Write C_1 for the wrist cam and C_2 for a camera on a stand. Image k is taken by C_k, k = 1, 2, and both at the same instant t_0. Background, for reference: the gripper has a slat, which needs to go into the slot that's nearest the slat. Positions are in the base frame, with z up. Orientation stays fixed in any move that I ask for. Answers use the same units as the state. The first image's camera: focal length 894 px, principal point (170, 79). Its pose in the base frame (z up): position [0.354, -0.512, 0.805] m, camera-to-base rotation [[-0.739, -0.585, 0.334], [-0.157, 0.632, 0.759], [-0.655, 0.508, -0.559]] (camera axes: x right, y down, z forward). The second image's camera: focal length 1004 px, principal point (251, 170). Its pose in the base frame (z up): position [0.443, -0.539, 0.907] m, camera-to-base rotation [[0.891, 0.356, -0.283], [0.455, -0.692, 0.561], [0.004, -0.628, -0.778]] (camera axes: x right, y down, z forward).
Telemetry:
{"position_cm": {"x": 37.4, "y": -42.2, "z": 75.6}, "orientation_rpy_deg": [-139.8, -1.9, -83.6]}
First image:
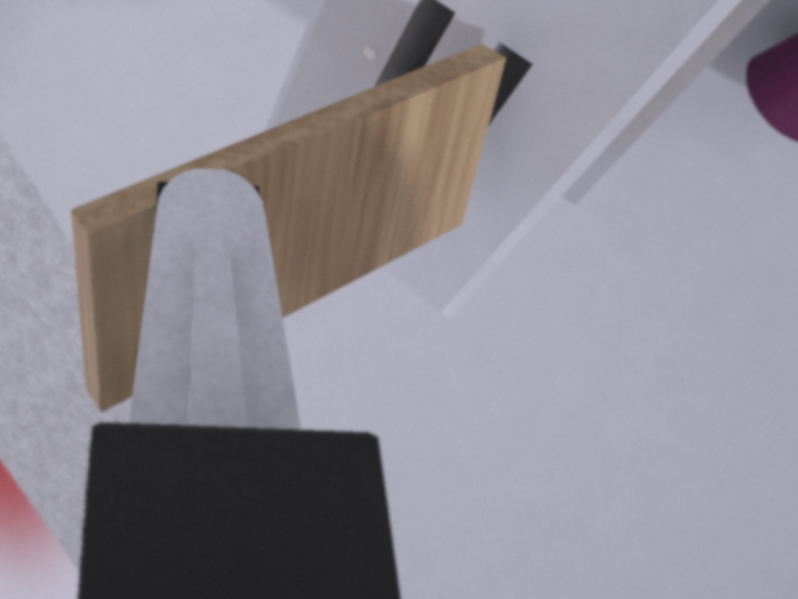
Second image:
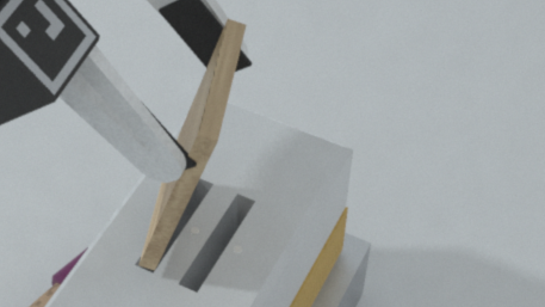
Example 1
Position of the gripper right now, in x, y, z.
{"x": 37.4, "y": -42.2, "z": 75.6}
